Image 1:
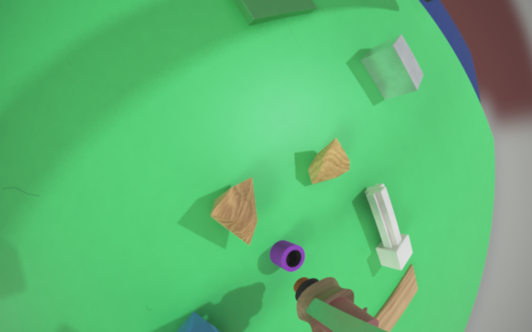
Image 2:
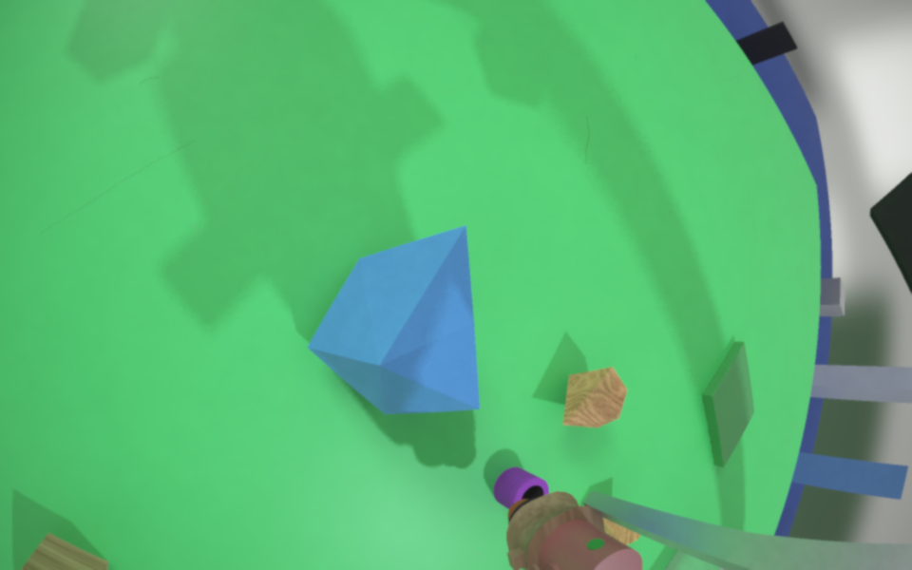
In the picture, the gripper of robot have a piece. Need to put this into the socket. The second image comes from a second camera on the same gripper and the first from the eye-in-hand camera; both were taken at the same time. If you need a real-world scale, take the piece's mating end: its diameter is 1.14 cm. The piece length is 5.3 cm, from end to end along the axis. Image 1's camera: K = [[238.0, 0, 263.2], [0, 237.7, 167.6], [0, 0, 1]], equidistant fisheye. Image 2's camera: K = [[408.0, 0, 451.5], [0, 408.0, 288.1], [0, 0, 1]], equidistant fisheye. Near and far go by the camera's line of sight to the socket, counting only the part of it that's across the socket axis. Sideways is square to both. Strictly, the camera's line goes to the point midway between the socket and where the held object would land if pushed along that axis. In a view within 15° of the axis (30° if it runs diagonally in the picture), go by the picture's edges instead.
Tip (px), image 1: (301, 284)
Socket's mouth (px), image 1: (293, 258)
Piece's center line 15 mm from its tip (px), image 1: (315, 297)
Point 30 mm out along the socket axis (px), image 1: (326, 273)
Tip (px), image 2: (521, 512)
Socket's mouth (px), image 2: (532, 498)
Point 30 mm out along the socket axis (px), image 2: (585, 527)
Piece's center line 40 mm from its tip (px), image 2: (586, 562)
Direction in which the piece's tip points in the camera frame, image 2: [-0.31, 0.10, 0.95]
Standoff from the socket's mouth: 10.7 mm
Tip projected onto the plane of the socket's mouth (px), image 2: (504, 502)
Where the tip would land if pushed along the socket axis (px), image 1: (291, 279)
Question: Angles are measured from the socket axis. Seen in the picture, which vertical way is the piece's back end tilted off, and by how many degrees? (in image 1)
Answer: Down, 9°
